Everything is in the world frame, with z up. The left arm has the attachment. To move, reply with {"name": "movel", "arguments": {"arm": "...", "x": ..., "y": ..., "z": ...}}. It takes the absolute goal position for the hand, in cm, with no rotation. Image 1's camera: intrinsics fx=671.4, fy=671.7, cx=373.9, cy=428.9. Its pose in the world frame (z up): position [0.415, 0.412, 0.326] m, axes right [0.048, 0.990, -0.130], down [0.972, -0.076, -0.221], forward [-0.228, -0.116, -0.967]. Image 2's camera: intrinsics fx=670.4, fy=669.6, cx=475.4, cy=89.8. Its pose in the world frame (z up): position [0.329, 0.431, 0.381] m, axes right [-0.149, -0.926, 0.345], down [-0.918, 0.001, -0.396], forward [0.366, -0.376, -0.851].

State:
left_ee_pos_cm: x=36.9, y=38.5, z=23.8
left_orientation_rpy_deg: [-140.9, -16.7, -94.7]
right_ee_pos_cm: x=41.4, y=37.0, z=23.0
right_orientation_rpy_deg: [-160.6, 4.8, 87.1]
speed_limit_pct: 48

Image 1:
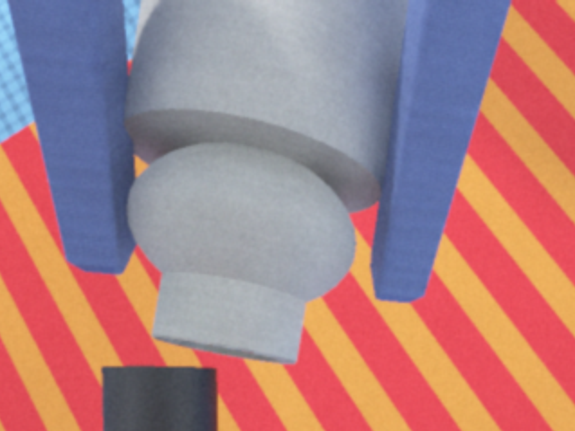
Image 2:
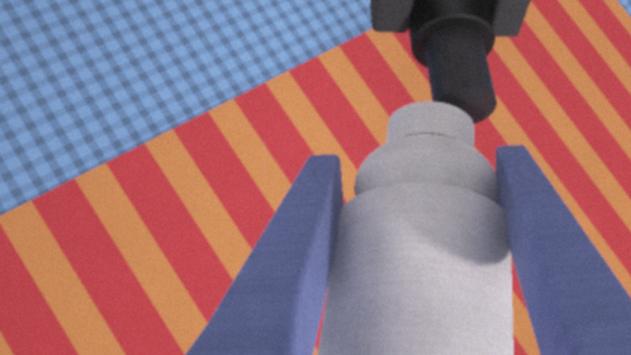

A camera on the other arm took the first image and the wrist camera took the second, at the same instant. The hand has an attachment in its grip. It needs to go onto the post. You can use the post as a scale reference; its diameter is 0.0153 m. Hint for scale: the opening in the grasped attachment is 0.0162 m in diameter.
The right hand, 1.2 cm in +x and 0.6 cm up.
{"name": "movel", "arguments": {"arm": "right", "x": 42.6, "y": 37.0, "z": 23.6}}
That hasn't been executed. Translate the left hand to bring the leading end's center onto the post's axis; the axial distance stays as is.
{"name": "movel", "arguments": {"arm": "left", "x": 37.0, "y": 37.7, "z": 24.3}}
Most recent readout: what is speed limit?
48%
